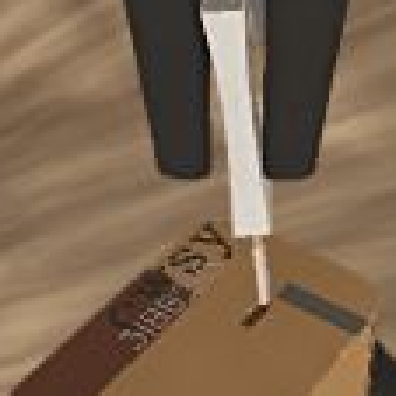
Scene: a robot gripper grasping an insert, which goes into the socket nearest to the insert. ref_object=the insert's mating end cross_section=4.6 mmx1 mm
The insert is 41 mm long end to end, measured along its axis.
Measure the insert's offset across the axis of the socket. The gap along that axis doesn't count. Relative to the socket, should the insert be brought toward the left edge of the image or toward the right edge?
It should be brought toward the left edge.
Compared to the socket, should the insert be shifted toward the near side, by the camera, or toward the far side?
Toward the near side, 1.1 mm.
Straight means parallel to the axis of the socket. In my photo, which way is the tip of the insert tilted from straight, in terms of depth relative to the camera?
Away from the camera
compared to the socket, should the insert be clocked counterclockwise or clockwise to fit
clockwise
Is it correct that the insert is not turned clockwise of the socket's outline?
Yes
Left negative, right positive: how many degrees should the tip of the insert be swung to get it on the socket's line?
-6°
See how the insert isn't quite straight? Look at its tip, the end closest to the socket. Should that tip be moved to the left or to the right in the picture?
Left
